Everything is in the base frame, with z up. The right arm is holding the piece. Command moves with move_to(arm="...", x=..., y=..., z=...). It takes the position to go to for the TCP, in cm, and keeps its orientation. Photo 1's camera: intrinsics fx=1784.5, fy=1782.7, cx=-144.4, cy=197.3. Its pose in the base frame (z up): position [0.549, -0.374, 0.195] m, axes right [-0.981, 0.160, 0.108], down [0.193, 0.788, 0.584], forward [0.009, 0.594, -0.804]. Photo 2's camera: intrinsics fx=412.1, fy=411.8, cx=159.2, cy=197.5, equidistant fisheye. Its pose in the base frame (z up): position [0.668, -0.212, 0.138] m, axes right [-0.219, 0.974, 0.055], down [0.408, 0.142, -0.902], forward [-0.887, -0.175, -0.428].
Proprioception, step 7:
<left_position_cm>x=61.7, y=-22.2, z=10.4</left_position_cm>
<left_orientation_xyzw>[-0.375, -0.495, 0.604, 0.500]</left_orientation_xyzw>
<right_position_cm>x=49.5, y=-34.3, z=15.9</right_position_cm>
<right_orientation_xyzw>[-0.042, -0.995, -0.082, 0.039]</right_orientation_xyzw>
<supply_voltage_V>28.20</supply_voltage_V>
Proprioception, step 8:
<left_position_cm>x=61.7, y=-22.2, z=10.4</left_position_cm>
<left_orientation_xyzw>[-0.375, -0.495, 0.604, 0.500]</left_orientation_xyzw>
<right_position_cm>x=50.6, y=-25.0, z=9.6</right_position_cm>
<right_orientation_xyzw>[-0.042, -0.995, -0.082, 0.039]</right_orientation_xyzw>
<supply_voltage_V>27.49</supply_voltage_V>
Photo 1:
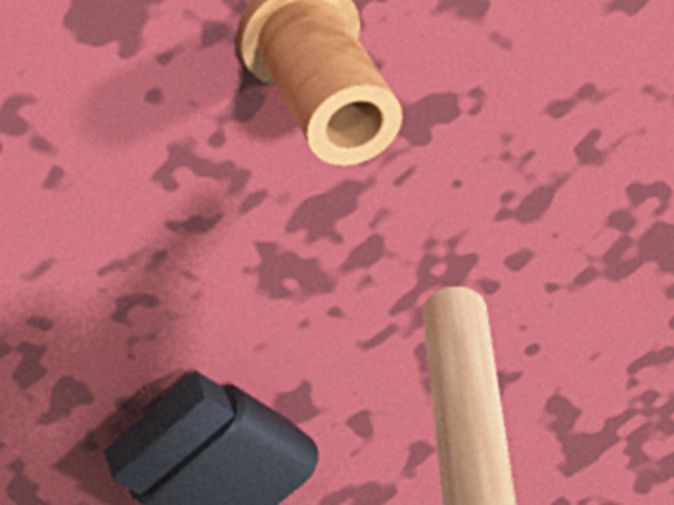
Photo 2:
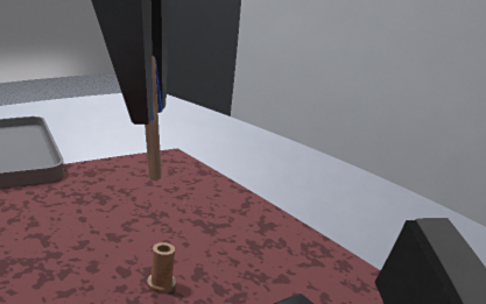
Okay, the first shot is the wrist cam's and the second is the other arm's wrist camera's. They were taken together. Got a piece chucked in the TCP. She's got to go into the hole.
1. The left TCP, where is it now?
x=61.7, y=-22.2, z=10.4
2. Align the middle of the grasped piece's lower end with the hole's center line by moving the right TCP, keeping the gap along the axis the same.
move_to(arm="right", x=50.2, y=-24.4, z=9.6)
